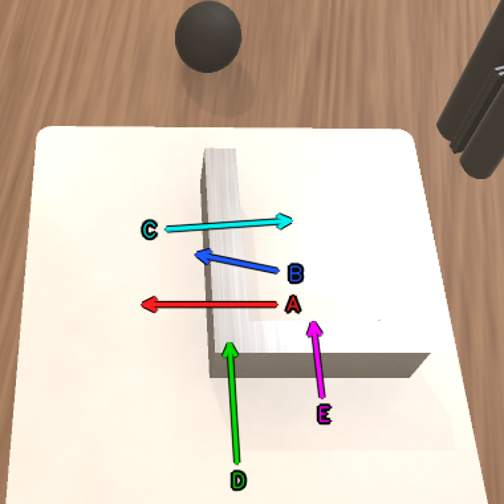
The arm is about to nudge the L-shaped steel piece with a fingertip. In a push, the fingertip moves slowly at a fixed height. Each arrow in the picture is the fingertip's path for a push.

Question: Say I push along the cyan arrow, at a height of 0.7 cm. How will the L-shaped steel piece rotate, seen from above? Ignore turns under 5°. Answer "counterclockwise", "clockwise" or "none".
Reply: clockwise
